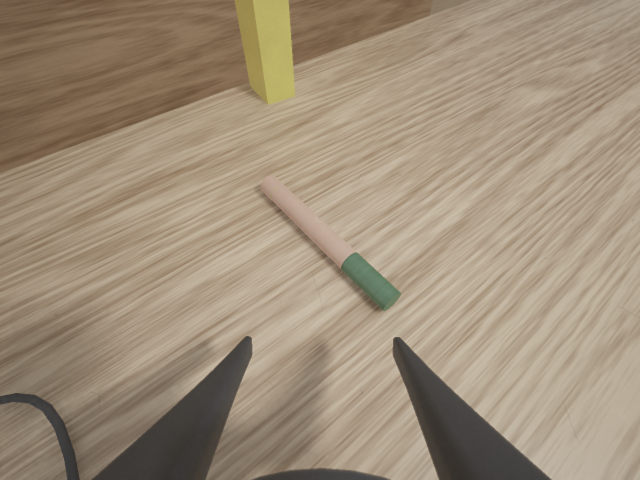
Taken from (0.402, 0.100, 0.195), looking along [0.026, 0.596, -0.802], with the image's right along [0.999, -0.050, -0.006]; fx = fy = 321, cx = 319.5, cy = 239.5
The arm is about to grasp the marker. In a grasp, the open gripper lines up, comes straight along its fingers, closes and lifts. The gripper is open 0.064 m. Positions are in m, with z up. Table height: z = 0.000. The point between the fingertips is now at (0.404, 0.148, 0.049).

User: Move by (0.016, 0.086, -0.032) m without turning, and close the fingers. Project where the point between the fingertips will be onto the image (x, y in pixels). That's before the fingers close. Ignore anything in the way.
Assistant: (339, 236)

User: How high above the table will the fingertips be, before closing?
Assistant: 0.017 m

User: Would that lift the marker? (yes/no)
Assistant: no

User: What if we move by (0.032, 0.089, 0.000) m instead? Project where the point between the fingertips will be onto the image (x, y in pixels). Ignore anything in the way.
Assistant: (365, 201)

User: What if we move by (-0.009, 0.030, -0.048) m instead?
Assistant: (305, 324)
